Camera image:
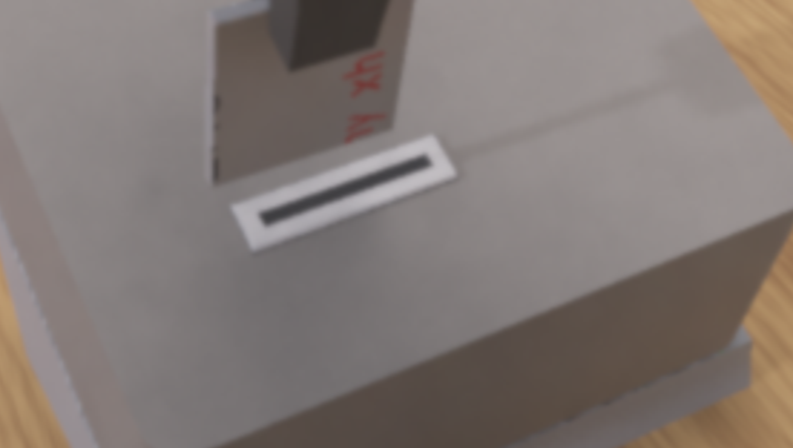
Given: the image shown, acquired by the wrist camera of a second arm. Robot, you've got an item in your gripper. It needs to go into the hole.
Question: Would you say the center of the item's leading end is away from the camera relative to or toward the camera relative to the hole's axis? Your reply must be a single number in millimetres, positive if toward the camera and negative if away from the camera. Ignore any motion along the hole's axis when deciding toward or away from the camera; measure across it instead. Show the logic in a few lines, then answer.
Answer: Leading end at (300, 152), hole at (347, 189)
Gap along the axis ≈ 12.3 mm
Pushed straight in, it lands at (295, 205)
Its miss has a component of 22.0 px toward the camera
Scale that way ≈ 6.53 px/mm
Offset = 22.0 / 6.53 = 3.4 mm
=> 3.4
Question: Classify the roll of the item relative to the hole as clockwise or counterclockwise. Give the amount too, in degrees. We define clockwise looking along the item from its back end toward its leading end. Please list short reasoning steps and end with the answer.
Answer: Across its leading end, its midline runs from (207, 182) to (389, 124)
Matched to the hole, that would run from (208, 184) to (388, 122)
So it's rolled about 2° clockwise
=> 2° clockwise
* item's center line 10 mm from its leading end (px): (305, 105)
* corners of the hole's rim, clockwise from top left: (256, 212), (426, 152), (434, 166), (264, 228)
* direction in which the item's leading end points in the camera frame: [-0.16, 0.60, 0.78]
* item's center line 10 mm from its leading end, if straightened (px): (305, 105)
